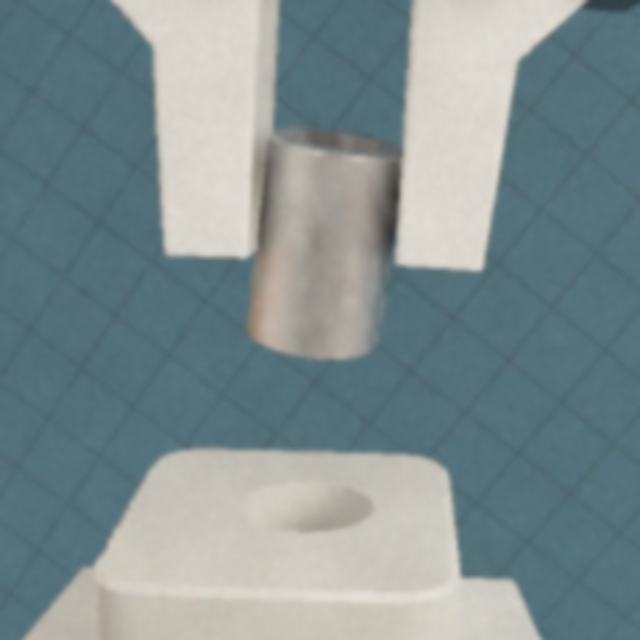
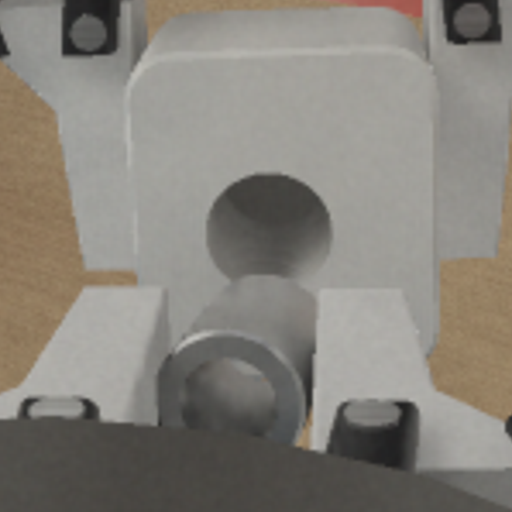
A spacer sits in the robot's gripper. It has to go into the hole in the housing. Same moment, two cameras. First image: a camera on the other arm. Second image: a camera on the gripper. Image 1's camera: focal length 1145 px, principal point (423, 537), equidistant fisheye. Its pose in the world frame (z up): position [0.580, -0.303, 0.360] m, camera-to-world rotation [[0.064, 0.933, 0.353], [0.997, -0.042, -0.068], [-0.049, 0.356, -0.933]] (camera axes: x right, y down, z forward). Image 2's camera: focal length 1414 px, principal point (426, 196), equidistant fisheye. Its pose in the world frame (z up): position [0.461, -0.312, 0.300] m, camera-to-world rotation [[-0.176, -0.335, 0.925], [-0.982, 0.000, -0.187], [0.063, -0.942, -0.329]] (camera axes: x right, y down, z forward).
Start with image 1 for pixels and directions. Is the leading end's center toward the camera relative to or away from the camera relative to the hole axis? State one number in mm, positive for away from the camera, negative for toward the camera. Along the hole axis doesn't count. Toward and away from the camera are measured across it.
5.9

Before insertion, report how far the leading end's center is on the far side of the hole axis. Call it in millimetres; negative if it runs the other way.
5.9

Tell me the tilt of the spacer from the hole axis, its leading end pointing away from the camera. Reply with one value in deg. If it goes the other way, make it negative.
8

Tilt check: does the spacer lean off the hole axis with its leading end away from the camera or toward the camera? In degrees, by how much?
away, 8°

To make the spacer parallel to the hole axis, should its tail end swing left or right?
left

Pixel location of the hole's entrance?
(306, 506)

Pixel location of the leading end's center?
(312, 333)

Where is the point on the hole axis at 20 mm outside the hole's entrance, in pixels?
(307, 335)

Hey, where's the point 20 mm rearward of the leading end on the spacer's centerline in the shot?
(336, 163)

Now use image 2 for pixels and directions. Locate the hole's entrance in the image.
(269, 234)

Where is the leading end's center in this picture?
(265, 340)

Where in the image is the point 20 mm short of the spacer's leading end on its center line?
(232, 397)

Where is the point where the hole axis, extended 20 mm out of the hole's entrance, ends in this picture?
(263, 294)

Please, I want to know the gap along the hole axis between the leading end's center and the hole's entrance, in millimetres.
18.9 mm

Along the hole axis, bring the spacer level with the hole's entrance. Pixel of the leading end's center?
(270, 279)

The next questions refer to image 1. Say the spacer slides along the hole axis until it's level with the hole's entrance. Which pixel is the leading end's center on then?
(310, 487)
